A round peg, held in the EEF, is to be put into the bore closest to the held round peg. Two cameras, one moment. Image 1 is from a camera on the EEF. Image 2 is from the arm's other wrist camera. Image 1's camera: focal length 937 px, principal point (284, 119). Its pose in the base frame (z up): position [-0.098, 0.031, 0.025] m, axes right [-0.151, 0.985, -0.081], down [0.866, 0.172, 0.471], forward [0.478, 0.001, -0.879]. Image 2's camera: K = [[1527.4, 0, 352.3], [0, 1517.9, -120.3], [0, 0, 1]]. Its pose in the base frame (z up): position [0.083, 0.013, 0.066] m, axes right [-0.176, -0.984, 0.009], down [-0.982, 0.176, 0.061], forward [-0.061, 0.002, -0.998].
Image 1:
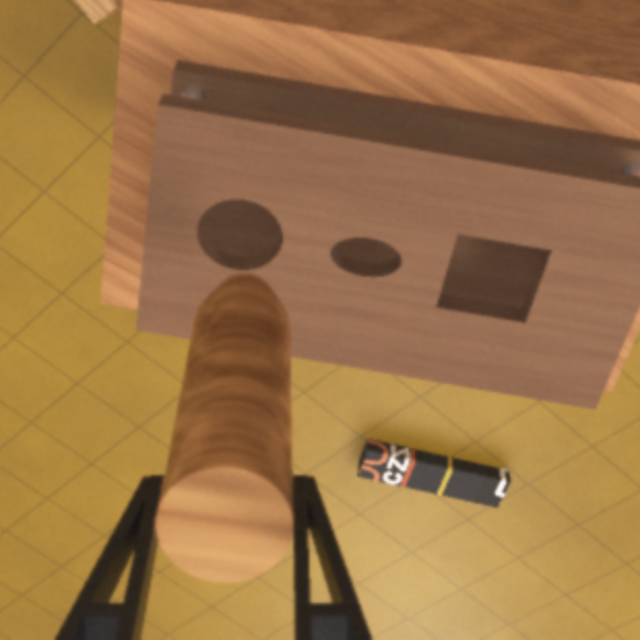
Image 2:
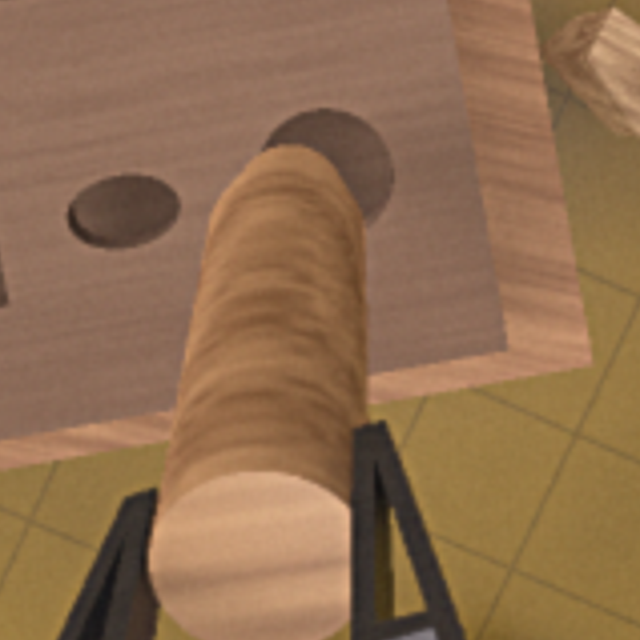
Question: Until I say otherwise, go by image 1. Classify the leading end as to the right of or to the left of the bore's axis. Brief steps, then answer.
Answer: Leading end at (244, 301), bore at (239, 235)
Gap along the axis ≈ 18.5 mm
Pushed straight in, it lands at (253, 250)
Its miss has a component of 16.9 px to the right
Scale that way ≈ 4.35 px/mm
Offset = 16.9 / 4.35 = 3.9 mm
=> right

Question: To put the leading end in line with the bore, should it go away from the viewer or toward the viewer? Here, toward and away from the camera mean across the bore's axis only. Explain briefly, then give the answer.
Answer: Image 1: leading end at (244, 301), bore at (239, 235)
Image 2: leading end at (290, 191), bore at (325, 176)
Let g be the gap along the axis, d the offset away from image 1's camera, and s the offset to the right in image 1
s ≈ 3.9 mm
In image 1 it looks 13.5 mm out along the axis: 0.59 g + 0.81 d - 0.01 s = 13.5
In image 2 it looks 2.1 mm out along the axis: 0.25 g - 0.95 d + 0.18 s = 2.1
Solving: g = 18.3 mm, d = 3.4 mm
=> toward

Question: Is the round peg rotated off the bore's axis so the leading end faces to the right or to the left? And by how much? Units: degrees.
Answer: 2° left

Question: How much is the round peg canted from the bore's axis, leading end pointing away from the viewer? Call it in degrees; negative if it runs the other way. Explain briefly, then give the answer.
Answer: If it were straight, the round peg would be seen about 40° from end-on
It's seen about 27° from end-on
Its back end leans 40 - 27 = 13° toward the viewer, so its leading end points away from the viewer
=> 13
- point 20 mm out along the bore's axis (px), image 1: (227, 290)
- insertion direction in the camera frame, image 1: [0.08, -0.47, 0.88]
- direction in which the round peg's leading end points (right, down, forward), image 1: [0.00, -0.28, 0.96]
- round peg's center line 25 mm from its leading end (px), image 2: (282, 294)
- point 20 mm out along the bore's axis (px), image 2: (323, 215)
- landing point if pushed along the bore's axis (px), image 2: (294, 157)

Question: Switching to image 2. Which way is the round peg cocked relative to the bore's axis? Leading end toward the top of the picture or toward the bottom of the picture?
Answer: up

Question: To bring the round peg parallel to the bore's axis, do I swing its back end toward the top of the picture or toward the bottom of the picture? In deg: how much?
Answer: 13° up
